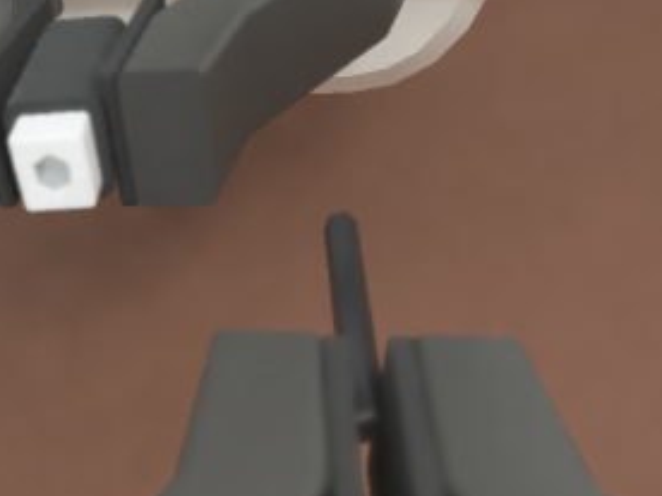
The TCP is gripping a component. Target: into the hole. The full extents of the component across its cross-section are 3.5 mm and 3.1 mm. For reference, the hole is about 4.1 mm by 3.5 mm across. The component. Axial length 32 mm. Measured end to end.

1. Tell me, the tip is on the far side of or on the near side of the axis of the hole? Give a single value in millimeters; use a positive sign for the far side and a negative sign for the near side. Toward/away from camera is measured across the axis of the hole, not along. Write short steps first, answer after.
Tip at (340, 224), hole at (52, 175)
Gap along the axis ≈ 0.2 mm
Pushed straight in, it lands at (340, 223)
Its miss has a component of 14.9 px to the far side
Scale that way ≈ 8.94 px/mm
Offset = 14.9 / 8.94 = 1.7 mm
=> 1.7
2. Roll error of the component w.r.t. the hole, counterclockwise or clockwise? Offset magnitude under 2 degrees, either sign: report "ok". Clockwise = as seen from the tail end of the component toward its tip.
Clockwise
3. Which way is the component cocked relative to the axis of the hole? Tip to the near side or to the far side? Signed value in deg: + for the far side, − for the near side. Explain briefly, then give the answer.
If it were straight, the component would be seen about 30° from end-on
It's seen about 31° from end-on
Its tail end leans 31 - 30 = 1° to the far side, so its tip points to the near side
=> -1
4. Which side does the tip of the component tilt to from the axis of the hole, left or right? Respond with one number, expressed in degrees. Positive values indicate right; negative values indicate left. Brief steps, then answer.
Tip at (340, 224)
30 mm back along its center line: (365, 417)
If it were straight, that would be at (363, 412)
The difference has a component of 3.0 px right
At about 12.22 px/mm, that's 3.0 / 12.22 = 0.2 mm
Its tail end leans asin(0.2 / 30) = 0° that way
=> 0
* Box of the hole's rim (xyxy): [33, 157, 71, 192]
